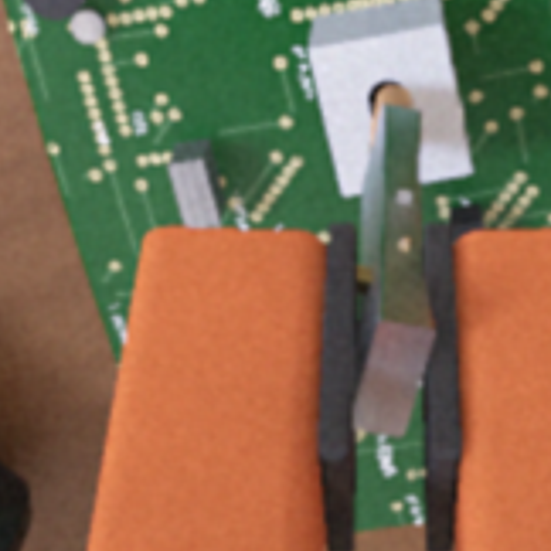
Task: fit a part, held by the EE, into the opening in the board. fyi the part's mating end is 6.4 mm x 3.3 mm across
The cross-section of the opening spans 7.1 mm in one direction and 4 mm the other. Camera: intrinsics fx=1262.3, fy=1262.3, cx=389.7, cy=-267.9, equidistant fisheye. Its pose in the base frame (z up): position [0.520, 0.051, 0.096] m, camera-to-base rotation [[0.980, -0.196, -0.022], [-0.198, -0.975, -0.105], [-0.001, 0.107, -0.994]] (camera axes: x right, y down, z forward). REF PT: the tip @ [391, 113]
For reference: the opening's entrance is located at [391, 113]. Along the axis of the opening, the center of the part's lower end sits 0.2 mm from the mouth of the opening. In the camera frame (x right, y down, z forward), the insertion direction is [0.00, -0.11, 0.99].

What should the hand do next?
Turn the part 24.4° counterclockwise, as seen from its rear end. Then push it straight in.

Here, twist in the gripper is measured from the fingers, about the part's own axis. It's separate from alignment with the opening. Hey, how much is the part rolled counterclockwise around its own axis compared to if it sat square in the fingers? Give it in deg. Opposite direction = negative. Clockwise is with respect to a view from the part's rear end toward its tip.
-13.0

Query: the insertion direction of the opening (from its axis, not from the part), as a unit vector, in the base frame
[0.00, 0.00, -1.00]

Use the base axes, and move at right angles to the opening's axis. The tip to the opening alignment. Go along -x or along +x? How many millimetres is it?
0.0 mm

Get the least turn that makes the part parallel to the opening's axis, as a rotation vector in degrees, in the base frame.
[0, 0, 0]
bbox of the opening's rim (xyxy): [367, 79, 415, 145]
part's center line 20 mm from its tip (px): [391, 210]
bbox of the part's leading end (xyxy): [370, 83, 412, 143]
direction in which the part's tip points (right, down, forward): [0.00, -0.11, 0.99]
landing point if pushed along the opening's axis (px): [391, 113]
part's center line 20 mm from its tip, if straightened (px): [391, 210]
